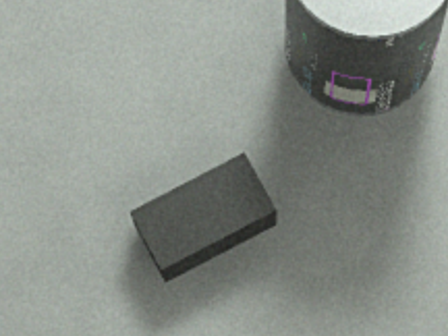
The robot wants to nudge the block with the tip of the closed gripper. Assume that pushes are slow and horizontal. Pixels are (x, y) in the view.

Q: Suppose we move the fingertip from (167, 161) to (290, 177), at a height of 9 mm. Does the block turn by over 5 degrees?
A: Yes.
